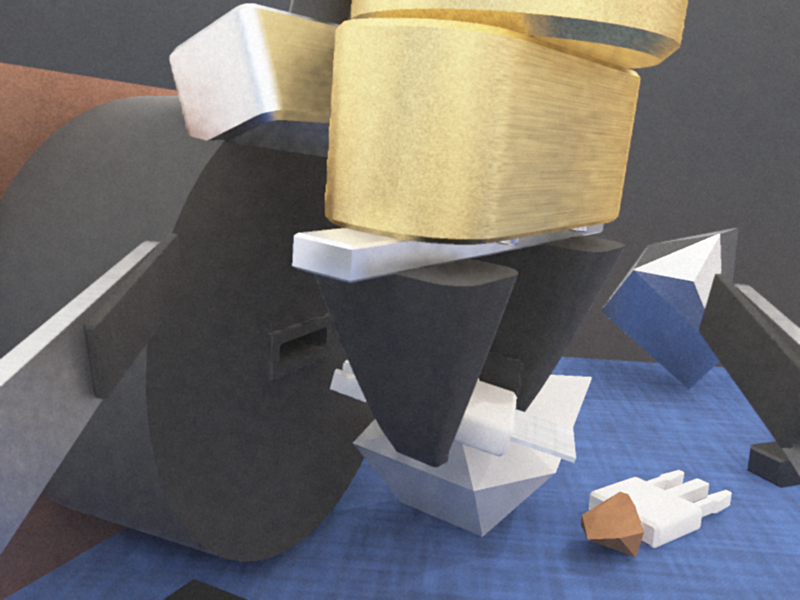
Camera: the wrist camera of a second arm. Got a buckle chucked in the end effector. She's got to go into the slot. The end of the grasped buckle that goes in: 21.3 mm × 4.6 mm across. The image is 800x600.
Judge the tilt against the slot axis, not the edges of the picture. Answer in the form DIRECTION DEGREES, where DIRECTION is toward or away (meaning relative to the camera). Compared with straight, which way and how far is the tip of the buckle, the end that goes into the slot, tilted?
toward 17.1

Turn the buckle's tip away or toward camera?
away

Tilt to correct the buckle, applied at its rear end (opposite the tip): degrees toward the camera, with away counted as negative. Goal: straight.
17.1°

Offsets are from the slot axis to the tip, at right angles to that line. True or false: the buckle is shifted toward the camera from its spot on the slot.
True

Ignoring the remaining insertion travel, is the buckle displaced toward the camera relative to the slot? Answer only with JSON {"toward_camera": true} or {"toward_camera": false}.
{"toward_camera": true}

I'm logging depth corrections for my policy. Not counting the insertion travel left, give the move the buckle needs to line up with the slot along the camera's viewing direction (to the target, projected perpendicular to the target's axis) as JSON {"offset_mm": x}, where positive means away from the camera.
{"offset_mm": 3}

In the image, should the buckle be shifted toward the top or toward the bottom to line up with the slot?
Toward the top

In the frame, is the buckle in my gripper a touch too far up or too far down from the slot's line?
down

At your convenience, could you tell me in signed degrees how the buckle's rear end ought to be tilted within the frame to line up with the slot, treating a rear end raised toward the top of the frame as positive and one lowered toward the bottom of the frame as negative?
+8.5°
